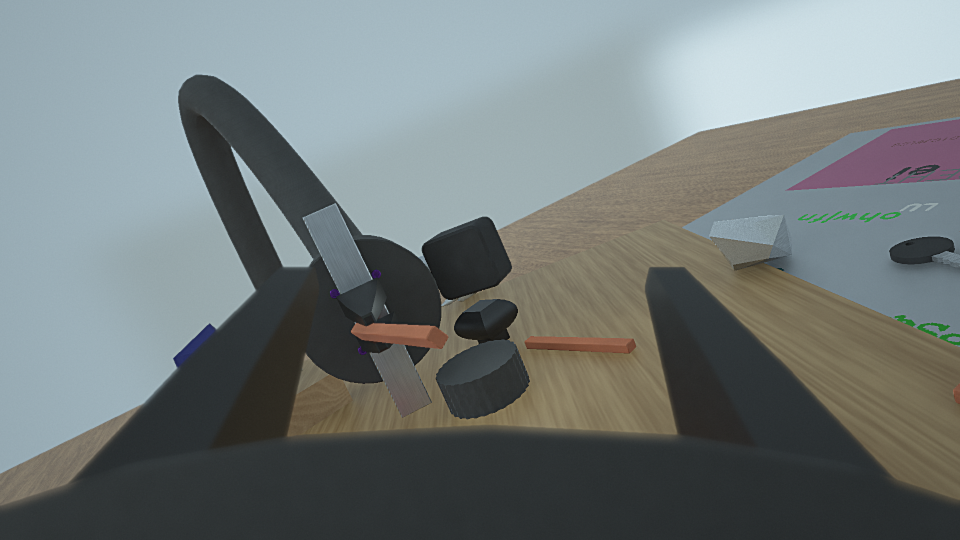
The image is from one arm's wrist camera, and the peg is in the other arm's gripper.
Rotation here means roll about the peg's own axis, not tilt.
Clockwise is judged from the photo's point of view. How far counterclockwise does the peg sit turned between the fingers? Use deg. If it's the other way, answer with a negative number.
29
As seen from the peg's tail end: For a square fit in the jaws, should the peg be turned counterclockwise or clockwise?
Counterclockwise
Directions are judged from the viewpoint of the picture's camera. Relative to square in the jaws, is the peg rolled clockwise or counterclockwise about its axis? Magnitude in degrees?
Counterclockwise, 29 degrees
